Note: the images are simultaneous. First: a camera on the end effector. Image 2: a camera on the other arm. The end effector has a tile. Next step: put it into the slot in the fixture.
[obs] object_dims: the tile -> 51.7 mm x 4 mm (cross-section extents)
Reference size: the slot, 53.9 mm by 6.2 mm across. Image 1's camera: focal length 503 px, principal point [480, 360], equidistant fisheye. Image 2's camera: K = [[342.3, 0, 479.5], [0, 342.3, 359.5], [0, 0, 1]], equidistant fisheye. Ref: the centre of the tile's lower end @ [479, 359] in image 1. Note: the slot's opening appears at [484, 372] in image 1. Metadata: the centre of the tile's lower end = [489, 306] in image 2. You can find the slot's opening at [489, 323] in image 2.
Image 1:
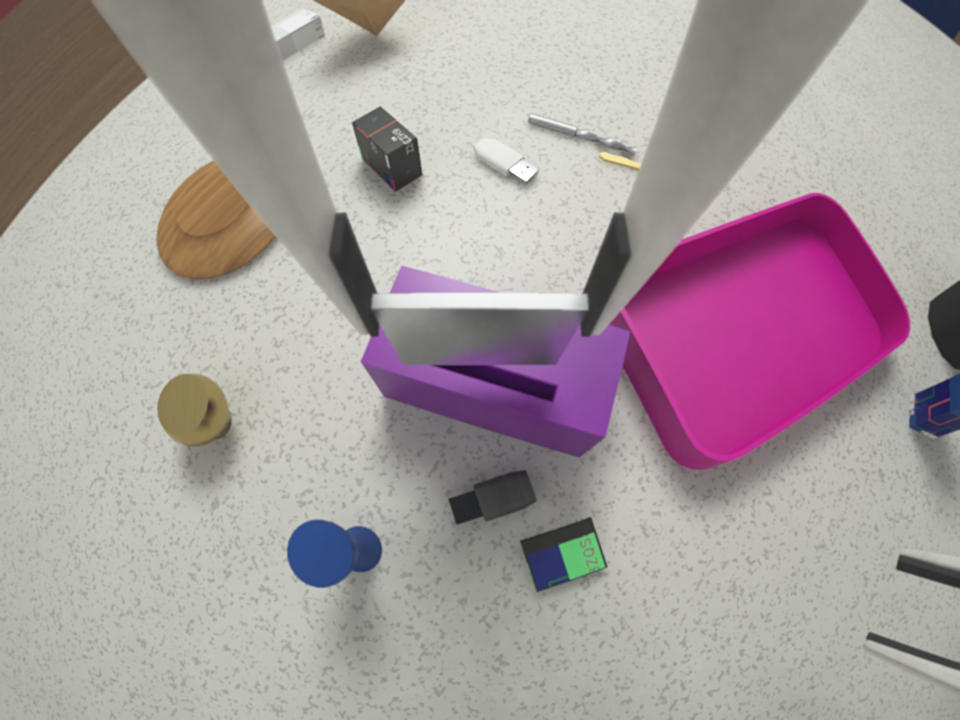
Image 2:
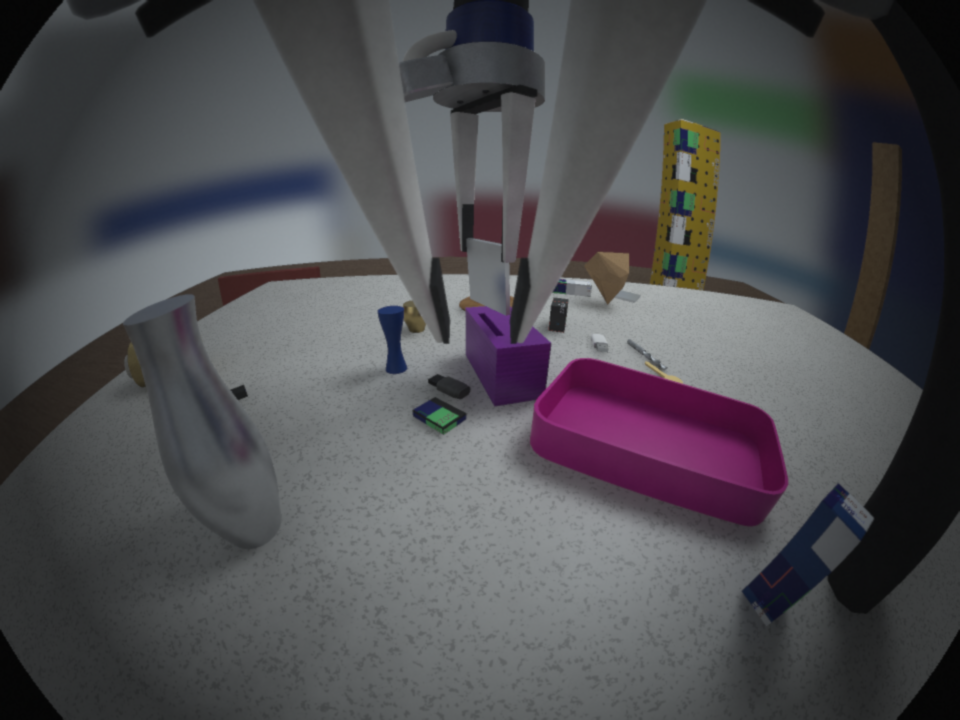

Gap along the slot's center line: 14.7 mm
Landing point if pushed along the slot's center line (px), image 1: [479, 372]

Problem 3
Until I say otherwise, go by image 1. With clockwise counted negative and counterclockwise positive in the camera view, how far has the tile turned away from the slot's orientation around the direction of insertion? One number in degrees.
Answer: +18°

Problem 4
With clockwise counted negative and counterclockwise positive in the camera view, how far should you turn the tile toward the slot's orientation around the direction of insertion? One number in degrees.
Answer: -18°
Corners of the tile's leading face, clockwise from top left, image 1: [403, 353], [555, 353], [555, 365], [403, 365]
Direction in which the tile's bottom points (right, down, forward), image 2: [0.05, 0.87, 0.50]

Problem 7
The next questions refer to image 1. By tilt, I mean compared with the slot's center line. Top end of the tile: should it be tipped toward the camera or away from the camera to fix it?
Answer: away

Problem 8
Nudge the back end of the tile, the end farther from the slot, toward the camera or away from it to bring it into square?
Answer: Away from it

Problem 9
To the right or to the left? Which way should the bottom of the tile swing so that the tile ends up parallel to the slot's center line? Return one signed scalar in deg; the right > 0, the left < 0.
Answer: 0
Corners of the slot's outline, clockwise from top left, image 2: [477, 313], [484, 312], [504, 335], [496, 336]
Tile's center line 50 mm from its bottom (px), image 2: [486, 246]
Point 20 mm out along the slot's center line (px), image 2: [490, 300]
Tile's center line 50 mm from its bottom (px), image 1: [480, 306]
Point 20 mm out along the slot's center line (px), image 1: [485, 353]
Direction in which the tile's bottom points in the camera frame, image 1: [0.00, 0.25, 0.97]
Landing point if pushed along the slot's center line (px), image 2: [488, 322]

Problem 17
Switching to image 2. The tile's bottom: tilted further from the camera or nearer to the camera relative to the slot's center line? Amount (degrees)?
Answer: Further, 3 deg

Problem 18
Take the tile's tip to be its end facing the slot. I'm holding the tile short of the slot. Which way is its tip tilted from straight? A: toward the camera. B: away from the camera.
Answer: B
